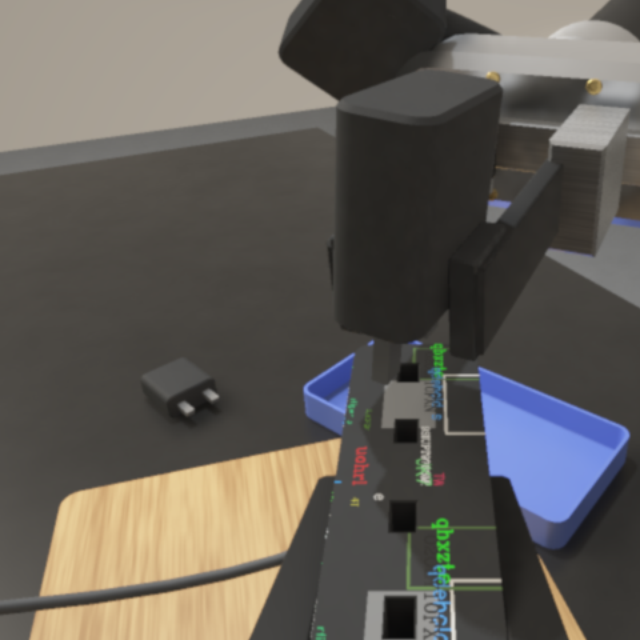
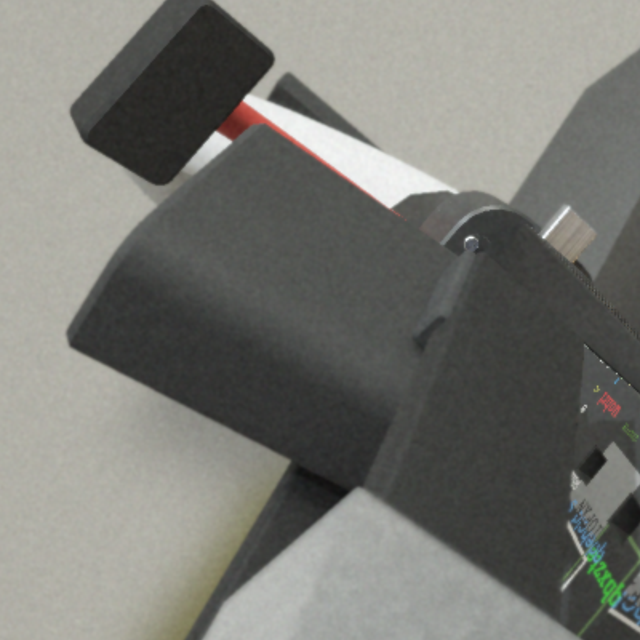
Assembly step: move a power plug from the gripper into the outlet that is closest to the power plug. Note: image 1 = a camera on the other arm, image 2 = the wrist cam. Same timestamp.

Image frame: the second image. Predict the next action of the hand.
Tilt the power plug's back end 5° toward the top of the picture, pivoting on its tip. Roll it 24° counterclockwise, as seen from its back end. Then guide it straight in.
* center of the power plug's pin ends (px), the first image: (406, 353)
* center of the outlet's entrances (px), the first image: (407, 399)
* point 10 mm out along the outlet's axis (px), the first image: (407, 367)
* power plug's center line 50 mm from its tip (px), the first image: (422, 150)
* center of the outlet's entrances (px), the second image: (607, 489)
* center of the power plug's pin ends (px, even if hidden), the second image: (545, 442)
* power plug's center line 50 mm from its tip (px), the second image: (259, 269)
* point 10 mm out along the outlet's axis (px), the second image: (564, 457)
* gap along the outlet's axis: 14 mm
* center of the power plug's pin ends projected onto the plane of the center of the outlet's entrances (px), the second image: (607, 489)
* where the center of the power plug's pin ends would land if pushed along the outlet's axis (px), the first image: (407, 399)
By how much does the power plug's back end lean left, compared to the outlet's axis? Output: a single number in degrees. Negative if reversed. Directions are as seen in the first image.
-5
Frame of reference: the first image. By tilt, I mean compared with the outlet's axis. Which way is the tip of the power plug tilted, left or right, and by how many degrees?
Left, 5 degrees
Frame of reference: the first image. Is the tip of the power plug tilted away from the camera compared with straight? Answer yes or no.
no
